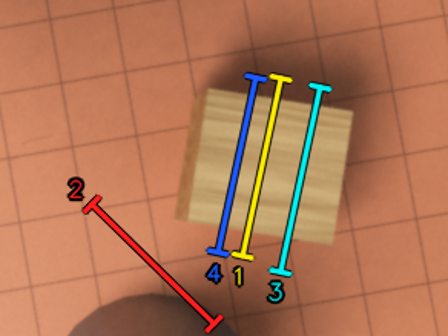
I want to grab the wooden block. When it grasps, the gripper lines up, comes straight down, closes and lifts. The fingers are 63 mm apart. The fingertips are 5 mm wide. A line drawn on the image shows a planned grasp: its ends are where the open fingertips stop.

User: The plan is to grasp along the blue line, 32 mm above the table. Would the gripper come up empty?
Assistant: No.
